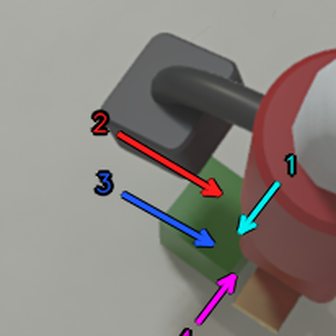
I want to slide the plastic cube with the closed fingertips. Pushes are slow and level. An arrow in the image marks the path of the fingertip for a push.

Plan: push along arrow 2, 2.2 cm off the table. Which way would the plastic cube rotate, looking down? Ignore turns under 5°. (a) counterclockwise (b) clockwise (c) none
b

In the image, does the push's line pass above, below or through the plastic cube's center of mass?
Above it

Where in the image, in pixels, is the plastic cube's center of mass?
[218, 225]

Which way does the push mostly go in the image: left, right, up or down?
right

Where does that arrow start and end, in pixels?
From [119, 134] to [218, 193]
